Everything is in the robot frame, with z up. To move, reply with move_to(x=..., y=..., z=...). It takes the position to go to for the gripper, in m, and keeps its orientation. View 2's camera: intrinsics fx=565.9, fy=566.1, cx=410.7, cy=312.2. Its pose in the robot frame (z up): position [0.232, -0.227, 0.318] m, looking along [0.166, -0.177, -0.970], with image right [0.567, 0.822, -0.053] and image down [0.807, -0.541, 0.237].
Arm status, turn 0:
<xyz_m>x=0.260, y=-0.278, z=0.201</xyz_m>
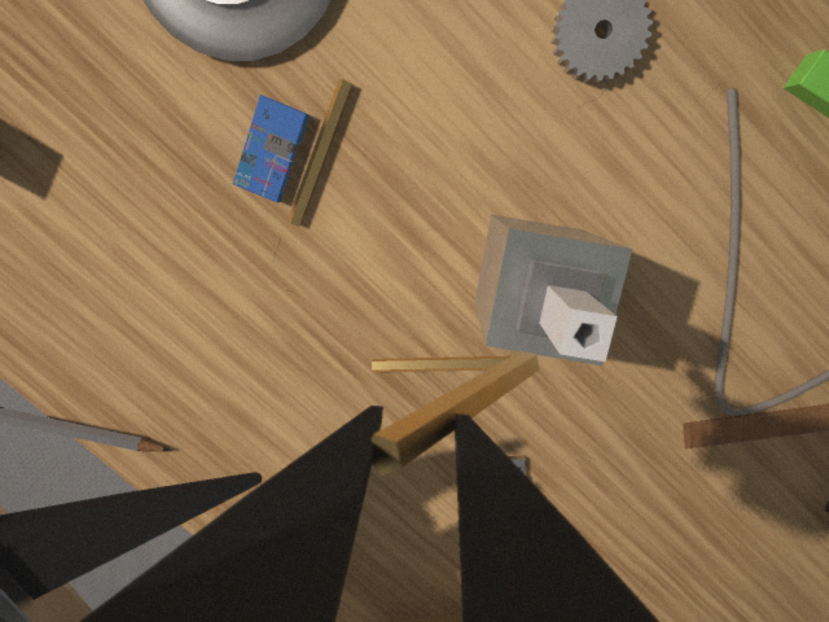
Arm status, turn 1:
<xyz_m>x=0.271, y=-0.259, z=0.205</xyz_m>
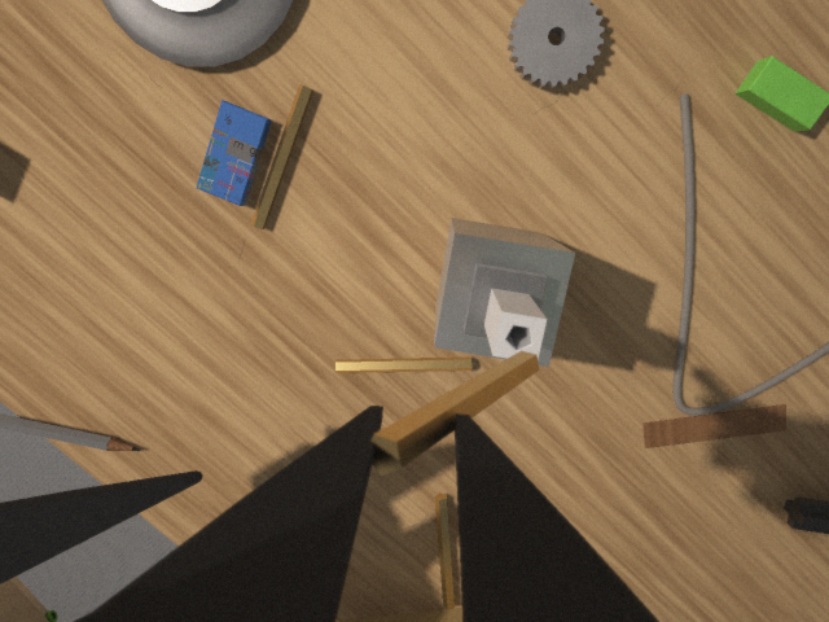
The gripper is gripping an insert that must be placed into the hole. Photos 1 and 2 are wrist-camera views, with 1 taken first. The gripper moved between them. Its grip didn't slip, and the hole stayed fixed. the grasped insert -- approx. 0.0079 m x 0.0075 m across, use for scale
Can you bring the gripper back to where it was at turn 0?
move_to(x=0.260, y=-0.278, z=0.201)
